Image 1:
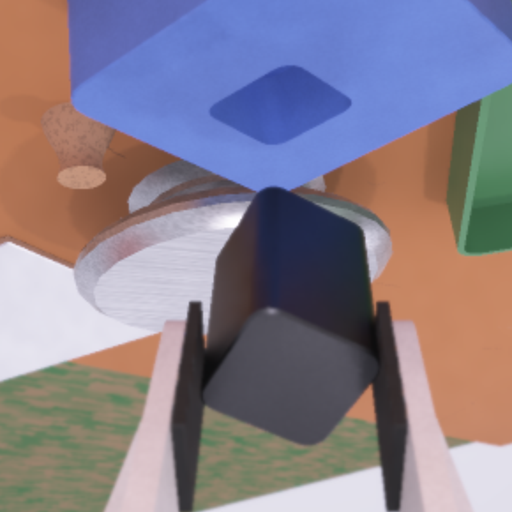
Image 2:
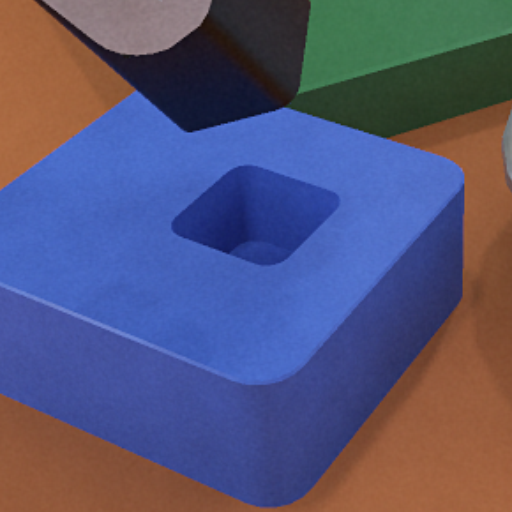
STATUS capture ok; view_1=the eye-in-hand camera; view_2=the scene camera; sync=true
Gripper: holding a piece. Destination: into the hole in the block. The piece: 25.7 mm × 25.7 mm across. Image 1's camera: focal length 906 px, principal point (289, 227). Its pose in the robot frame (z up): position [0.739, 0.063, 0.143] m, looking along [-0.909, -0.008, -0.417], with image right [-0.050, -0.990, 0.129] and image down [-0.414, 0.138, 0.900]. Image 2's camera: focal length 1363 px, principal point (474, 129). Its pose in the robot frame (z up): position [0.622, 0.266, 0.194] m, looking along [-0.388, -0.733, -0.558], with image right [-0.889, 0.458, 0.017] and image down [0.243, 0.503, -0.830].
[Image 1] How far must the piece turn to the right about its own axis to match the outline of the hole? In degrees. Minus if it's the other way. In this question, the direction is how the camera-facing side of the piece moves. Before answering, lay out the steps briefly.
Across its tip, its midline runs from (238, 225) to (338, 272)
Matched to the hole, that would run from (251, 212) to (326, 284)
So it's rolled about 20° to the left
Answer: 20
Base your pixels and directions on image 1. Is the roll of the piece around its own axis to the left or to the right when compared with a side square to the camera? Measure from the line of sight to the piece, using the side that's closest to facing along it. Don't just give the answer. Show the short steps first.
Across its tip, its midline runs from (238, 225) to (338, 272)
Square to the camera, that would run from (232, 249) to (347, 249)
So it's rolled about 29° to the right
Answer: right
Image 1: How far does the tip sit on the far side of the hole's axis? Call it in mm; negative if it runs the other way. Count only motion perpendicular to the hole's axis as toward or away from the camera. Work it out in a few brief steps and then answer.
Image 1: tip at (289, 249), hole at (281, 107)
Image 2: tip at (246, 64), hole at (256, 212)
Let g be the gap along the axis, d the offset away from image 1's camera, and s the offset to the right in image 1
s ≈ -2.7 mm
In image 1 it looks 29.9 mm out along the axis: 0.85 g + 0.53 d = 29.9
In image 2 it looks 0.5 mm across the axis (right is positive): 0.95 d - 0.3 s = 0.5
Solving: g = 35.4 mm, d = -0.3 mm
Answer: -0.3
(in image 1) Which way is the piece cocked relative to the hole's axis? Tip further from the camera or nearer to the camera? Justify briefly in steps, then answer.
If it were straight, the piece would be seen about 67° from end-on
It's seen about 34° from end-on
Its tail end leans 67 - 34 = 33° nearer to the camera, so its tip points further from the camera
Answer: further
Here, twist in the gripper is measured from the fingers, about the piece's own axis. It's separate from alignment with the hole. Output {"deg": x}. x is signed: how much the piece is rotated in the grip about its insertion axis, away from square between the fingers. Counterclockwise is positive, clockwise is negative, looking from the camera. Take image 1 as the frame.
{"deg": -29}
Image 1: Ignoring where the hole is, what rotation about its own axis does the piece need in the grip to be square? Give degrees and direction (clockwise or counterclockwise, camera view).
29° counterclockwise
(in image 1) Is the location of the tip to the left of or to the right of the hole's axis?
left
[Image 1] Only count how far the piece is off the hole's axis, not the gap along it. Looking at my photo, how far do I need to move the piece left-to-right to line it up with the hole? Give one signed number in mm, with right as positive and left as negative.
+2.7 mm
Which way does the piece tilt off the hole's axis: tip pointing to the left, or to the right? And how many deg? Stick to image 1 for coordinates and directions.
4° right
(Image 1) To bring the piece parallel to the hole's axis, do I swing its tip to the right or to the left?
left
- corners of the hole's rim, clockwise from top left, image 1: (200, 111), (290, 59), (359, 104), (273, 148)
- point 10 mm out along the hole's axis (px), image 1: (286, 145)
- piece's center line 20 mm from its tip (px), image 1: (289, 306)
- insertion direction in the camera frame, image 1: [-0.13, -0.90, 0.42]
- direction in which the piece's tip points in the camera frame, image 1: [0.00, -0.53, 0.84]
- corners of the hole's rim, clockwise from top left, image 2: (161, 229), (240, 160), (349, 196), (274, 271)
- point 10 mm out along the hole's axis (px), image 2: (253, 171)
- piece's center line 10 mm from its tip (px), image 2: (214, 32)
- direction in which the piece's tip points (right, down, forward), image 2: [0.43, 0.52, 0.74]
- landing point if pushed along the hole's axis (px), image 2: (260, 220)
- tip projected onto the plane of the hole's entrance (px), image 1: (269, 108)
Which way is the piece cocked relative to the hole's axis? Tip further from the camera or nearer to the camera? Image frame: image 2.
further
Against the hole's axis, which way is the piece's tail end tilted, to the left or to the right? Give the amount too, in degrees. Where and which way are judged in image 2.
30° left
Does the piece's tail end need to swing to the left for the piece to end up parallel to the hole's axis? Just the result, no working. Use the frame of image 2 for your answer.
no
